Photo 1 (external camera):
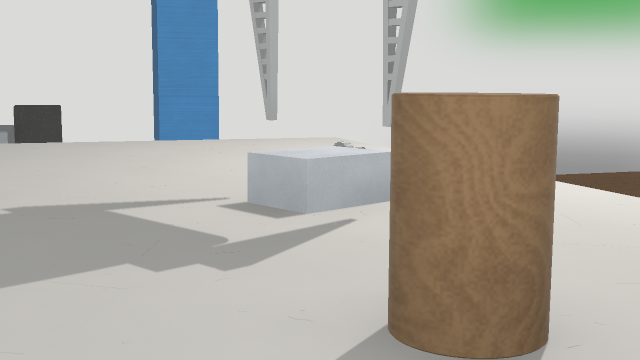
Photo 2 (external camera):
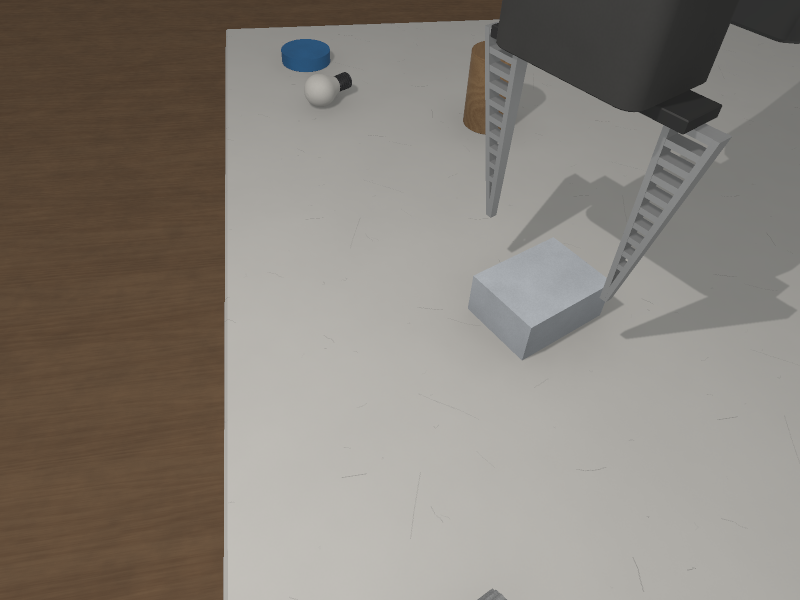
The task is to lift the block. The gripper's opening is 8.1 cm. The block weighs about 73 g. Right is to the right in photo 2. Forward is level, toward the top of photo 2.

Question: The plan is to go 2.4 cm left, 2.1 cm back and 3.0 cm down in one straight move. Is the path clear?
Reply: Yes
